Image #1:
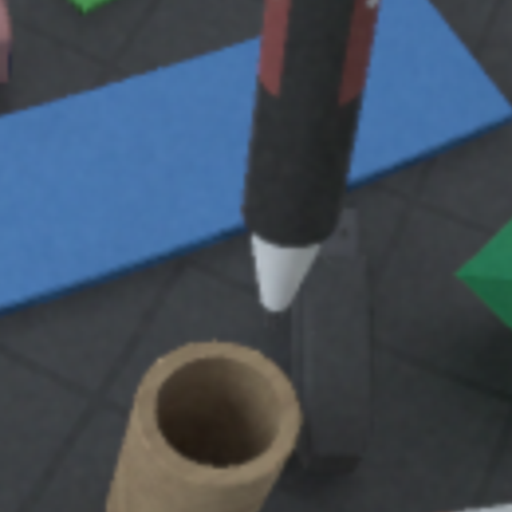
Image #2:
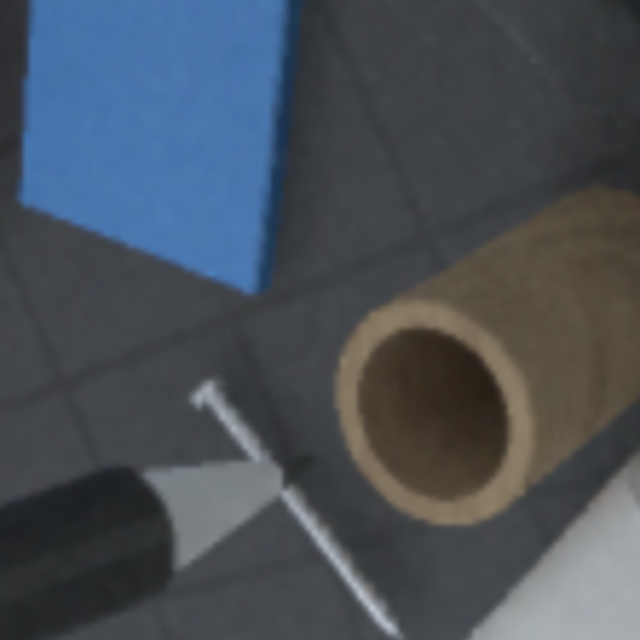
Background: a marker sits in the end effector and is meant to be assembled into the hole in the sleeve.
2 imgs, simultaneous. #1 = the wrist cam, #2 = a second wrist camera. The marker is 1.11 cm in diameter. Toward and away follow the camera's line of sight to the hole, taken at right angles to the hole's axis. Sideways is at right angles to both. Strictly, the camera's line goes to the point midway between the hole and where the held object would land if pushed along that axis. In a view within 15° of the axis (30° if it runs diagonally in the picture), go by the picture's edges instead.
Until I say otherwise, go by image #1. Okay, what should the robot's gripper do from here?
Tilt the marker's tail end 7° right and 7° to the near side, pivoting on its leading end. Shift the marker 2 mm left and 3 mm to the near side. Then slide it straight in.
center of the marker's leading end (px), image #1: (271, 326)
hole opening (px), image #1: (218, 411)
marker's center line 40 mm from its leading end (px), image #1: (308, 101)
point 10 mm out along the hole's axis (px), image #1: (230, 382)
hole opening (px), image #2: (432, 414)
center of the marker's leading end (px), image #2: (312, 461)
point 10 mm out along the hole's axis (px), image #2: (381, 449)
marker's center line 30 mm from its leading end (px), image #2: (59, 560)
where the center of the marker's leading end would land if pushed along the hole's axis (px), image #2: (435, 379)
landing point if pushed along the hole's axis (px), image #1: (240, 400)
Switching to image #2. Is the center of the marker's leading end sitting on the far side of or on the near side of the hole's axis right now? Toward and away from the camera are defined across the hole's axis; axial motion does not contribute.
near side
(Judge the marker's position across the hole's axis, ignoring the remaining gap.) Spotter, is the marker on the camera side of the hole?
Yes
